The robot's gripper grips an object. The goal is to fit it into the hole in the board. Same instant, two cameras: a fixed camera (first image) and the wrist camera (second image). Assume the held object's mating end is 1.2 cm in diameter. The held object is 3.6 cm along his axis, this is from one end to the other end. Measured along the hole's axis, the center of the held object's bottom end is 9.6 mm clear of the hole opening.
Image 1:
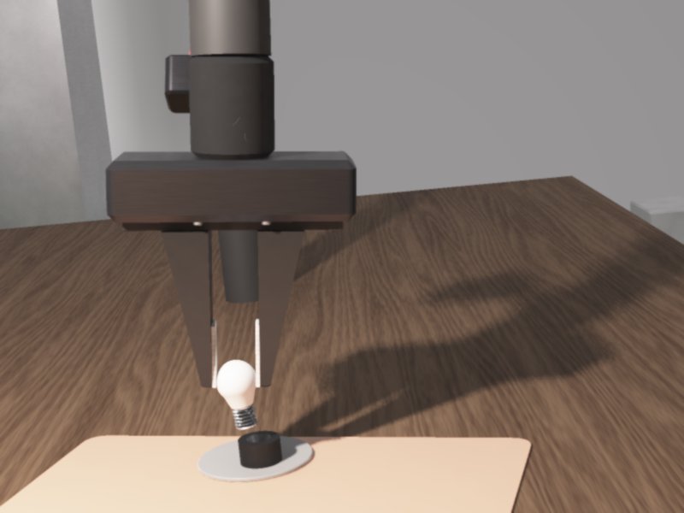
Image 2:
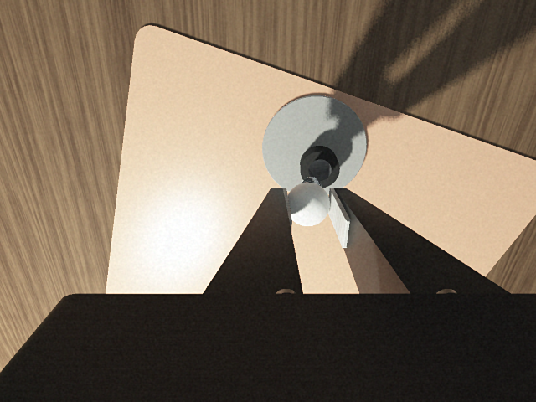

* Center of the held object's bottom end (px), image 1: (247, 425)
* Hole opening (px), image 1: (258, 438)
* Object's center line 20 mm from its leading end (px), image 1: (238, 390)
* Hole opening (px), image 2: (319, 170)
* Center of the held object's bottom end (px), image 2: (311, 186)
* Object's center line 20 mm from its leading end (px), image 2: (308, 199)
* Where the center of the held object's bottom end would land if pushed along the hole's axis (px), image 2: (310, 180)
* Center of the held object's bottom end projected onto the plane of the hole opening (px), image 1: (248, 443)
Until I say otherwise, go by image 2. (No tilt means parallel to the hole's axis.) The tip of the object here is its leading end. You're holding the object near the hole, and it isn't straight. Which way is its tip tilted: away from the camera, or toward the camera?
away
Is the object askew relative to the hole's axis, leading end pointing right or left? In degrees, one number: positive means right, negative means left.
6.1
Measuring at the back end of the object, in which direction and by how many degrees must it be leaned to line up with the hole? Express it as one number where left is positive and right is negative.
-6.1°
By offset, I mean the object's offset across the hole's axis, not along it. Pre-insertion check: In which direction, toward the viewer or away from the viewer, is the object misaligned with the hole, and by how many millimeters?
Away from the viewer, 4.9 mm
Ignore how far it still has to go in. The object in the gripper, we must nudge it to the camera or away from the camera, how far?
To the camera, 4.9 mm.
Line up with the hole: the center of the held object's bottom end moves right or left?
Right
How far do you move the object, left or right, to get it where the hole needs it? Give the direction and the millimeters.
6.4 mm right
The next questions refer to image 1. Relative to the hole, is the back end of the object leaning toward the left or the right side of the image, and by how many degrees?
Toward the left side, 6.4 degrees
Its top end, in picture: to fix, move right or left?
right
